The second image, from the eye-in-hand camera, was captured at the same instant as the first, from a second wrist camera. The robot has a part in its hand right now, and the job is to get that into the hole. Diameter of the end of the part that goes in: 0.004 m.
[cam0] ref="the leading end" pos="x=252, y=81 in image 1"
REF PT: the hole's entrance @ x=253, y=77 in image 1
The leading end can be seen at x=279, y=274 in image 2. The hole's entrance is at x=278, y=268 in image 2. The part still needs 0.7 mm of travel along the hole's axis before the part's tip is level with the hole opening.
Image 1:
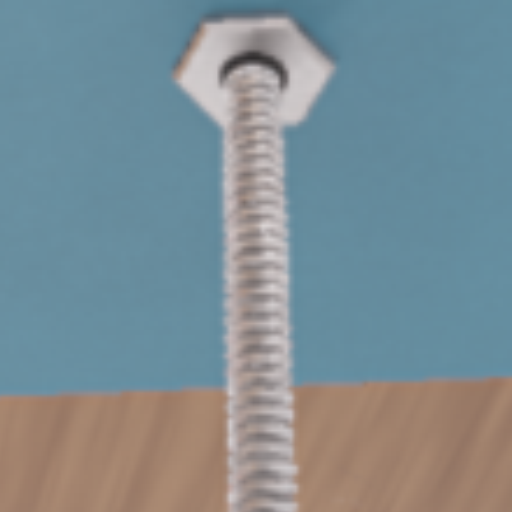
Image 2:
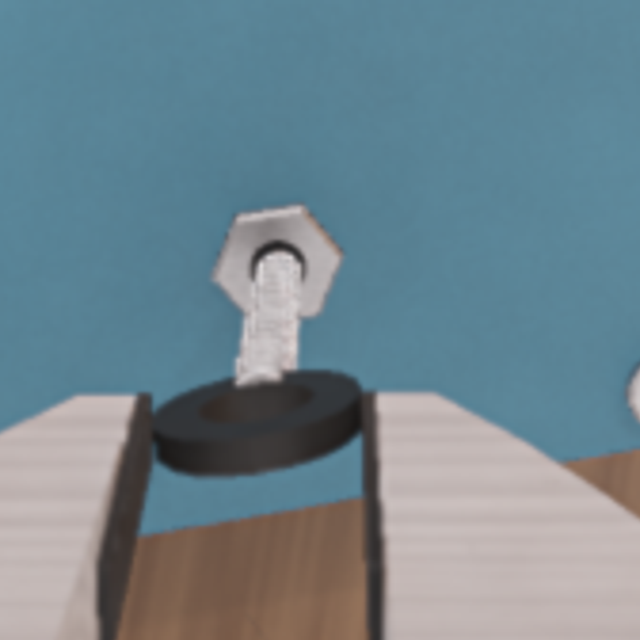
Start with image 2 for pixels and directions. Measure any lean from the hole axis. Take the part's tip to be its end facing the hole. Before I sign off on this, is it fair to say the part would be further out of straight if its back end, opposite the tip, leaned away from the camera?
No
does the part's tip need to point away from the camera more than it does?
no
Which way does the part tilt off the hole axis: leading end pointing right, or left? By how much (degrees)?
Right, 3°
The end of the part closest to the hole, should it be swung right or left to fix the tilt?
It should be swung left.
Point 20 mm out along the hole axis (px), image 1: x=238, y=317
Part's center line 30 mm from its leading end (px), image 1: x=262, y=496
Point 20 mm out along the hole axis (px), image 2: x=287, y=354
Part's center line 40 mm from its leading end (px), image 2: x=258, y=425
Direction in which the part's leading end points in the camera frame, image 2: [-0.01, -0.05, 1.00]
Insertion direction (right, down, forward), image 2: [-0.08, -0.14, 0.99]
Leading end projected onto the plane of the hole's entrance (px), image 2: x=278, y=272
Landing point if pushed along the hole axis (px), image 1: x=252, y=74
